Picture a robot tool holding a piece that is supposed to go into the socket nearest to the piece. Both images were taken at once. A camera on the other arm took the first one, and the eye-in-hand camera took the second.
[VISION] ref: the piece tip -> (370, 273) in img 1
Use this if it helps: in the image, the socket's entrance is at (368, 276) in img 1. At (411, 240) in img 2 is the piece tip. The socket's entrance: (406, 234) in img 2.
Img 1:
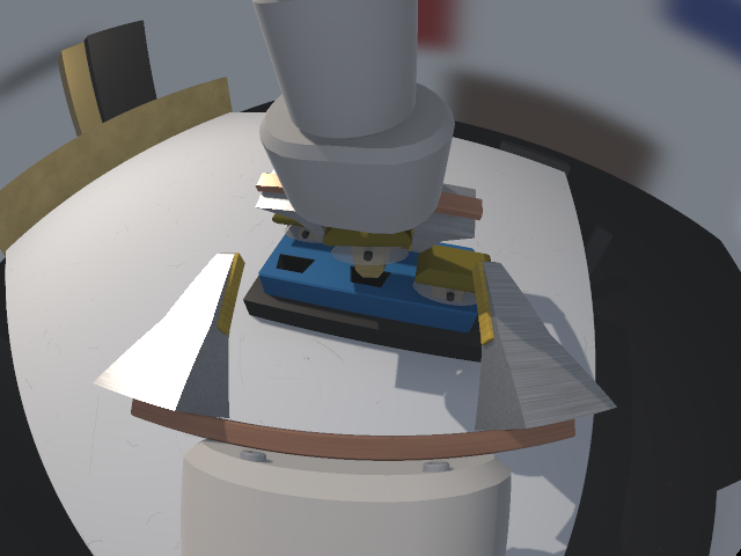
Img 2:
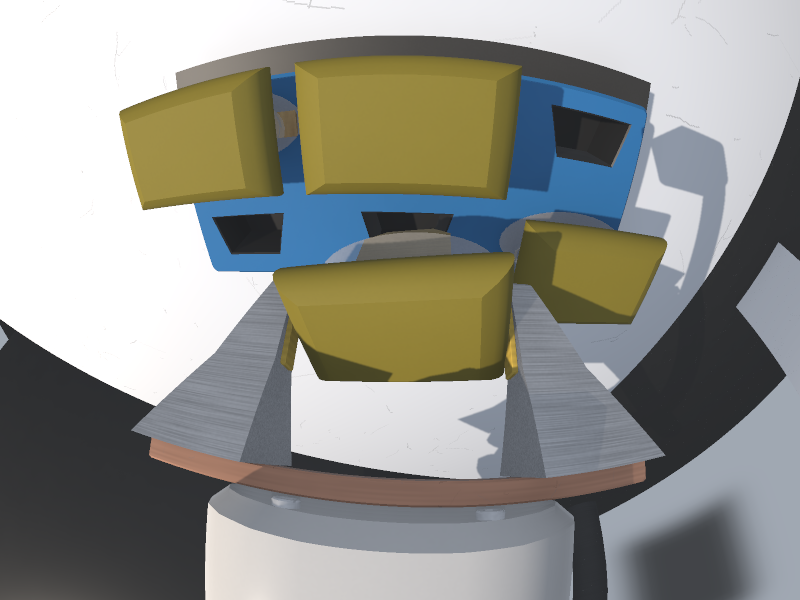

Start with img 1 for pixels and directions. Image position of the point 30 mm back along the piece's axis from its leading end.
(369, 242)
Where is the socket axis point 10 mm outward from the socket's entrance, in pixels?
(368, 267)
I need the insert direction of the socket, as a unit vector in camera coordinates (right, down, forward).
[0.00, 0.71, 0.70]
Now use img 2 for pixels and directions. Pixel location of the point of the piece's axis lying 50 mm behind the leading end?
(394, 340)
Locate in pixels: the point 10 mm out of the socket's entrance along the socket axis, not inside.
(405, 247)
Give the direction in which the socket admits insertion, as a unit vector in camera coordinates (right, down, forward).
[0.05, -0.62, 0.78]
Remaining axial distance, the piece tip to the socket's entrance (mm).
3.7 mm
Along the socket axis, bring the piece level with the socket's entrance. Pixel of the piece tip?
(412, 235)
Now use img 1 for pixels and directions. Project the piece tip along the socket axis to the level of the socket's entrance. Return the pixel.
(370, 277)
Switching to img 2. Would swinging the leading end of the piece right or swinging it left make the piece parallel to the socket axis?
Left
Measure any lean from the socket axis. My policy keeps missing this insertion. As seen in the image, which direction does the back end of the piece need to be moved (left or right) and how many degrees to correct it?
Right, 3.6 degrees
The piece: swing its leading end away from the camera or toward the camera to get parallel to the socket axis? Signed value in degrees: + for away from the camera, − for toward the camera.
0.5
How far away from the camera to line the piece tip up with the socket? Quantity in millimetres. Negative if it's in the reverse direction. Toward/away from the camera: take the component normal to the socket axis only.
-0.3
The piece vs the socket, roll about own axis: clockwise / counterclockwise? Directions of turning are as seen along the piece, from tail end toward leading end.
Counterclockwise
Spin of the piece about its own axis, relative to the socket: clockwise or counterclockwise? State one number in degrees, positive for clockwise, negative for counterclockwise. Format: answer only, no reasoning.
-8.8
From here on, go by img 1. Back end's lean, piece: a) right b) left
b
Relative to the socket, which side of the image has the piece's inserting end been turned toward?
Right
